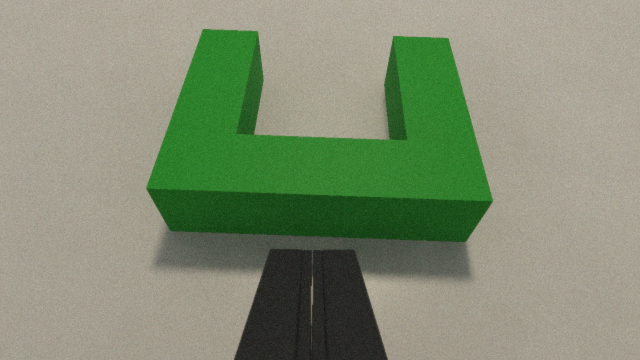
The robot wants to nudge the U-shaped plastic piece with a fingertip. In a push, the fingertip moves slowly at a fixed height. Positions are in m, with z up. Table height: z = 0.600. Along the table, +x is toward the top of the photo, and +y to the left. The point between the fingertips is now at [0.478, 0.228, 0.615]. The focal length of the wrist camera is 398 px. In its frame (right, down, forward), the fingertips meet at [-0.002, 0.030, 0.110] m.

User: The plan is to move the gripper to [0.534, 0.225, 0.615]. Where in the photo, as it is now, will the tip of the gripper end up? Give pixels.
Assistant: [322, 136]

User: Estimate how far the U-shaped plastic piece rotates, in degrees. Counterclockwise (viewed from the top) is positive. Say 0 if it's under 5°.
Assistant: 0

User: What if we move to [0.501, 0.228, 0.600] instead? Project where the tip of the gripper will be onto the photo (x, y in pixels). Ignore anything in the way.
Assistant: [312, 237]

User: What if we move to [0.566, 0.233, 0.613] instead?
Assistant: [302, 82]
